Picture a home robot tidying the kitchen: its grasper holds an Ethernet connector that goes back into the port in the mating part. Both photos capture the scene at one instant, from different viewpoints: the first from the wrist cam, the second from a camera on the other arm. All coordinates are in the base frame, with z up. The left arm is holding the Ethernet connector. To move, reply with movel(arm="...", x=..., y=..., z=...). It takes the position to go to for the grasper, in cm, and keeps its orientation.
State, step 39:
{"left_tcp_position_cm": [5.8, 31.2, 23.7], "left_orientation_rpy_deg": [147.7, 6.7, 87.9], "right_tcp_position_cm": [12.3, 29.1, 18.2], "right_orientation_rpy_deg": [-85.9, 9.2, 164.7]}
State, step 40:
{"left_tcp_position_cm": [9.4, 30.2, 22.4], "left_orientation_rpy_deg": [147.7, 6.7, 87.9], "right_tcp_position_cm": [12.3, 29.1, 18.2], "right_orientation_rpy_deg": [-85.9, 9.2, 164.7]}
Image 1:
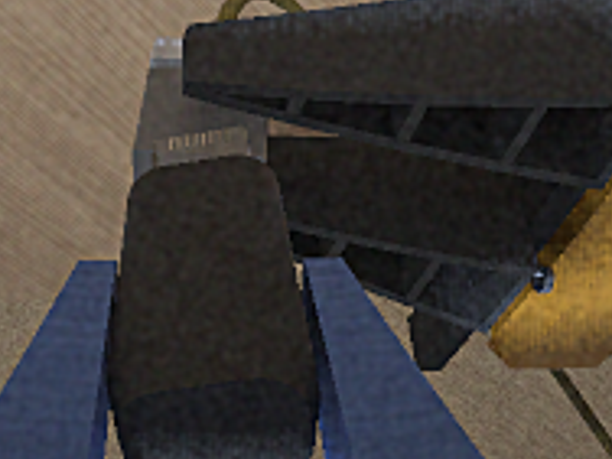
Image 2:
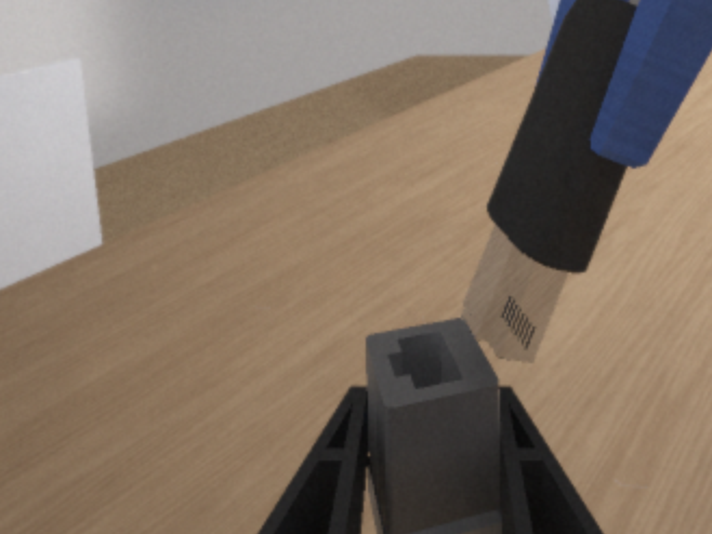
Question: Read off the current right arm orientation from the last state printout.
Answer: [-85.9, 9.2, 164.7]
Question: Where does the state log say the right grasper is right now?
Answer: [12.3, 29.1, 18.2]
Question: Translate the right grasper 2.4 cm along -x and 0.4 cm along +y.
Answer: movel(arm="right", x=9.9, y=29.5, z=18.2)
